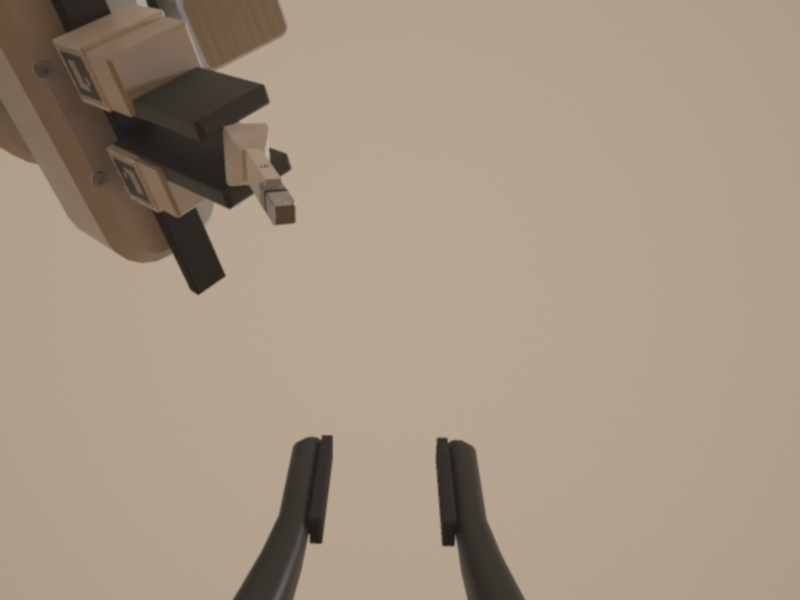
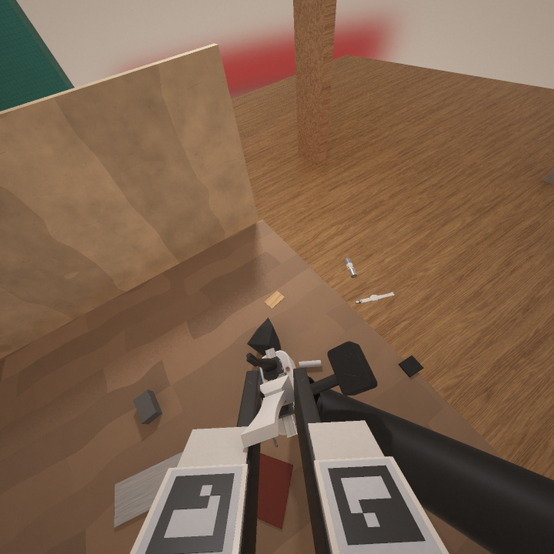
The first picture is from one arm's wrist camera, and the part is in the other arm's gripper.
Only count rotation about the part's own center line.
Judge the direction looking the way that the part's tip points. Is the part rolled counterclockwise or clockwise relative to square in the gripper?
Counterclockwise
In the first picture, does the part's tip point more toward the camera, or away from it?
Toward
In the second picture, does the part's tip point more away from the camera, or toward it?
Away
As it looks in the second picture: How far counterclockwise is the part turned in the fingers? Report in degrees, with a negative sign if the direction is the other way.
17
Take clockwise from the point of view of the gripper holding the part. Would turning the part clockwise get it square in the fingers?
Yes
